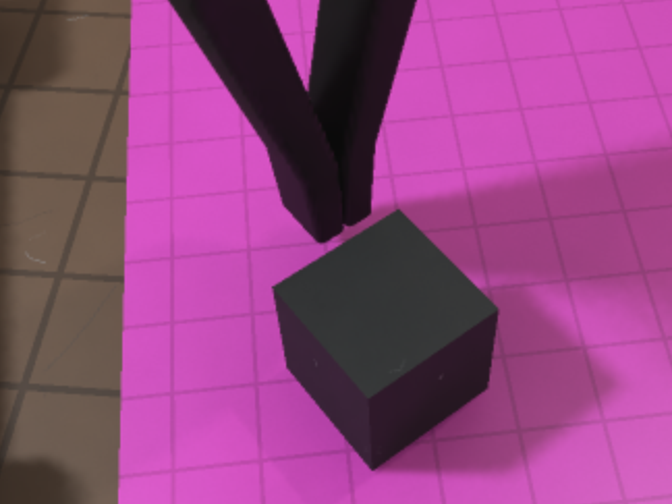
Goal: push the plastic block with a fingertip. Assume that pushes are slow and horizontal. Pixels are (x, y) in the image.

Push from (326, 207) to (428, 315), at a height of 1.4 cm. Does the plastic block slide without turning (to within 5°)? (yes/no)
no
